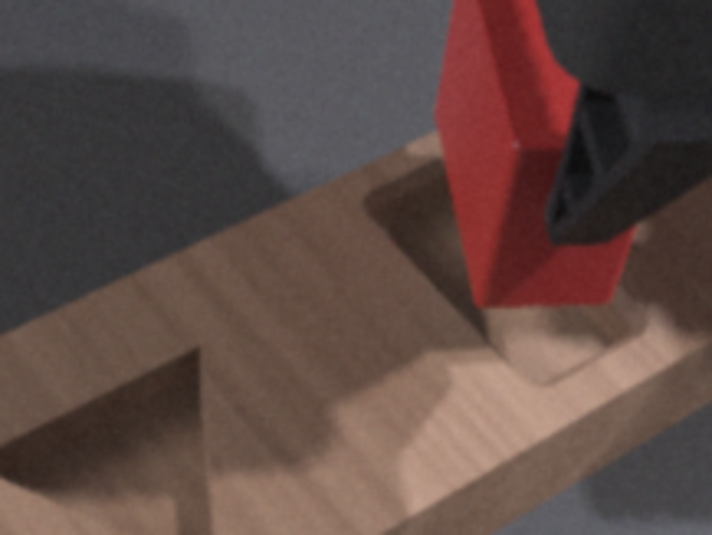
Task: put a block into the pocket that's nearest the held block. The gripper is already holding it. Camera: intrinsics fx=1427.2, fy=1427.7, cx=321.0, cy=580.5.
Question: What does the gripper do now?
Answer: Turn the block 29.5° counterclockwise, as seen from its upper end. Then push it straight in.
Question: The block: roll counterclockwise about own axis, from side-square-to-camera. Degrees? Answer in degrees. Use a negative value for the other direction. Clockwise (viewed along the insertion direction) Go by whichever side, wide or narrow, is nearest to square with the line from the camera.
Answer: 20.4
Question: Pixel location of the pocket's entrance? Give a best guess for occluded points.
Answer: [502, 261]
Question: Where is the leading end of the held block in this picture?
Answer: [519, 203]
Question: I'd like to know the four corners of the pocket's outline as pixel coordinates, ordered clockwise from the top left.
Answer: [370, 202], [471, 153], [640, 322], [537, 380]
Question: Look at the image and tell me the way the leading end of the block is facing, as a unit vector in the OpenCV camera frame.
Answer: [-0.06, 0.51, 0.86]
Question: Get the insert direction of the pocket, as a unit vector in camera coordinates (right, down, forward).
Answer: [-0.08, 0.49, 0.87]
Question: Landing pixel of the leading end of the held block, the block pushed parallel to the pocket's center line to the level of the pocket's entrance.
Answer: [503, 260]
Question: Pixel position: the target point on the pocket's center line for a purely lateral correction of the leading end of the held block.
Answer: [518, 204]
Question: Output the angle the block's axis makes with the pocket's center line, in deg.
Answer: 1.5
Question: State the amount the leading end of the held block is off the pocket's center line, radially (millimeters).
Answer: 0.2
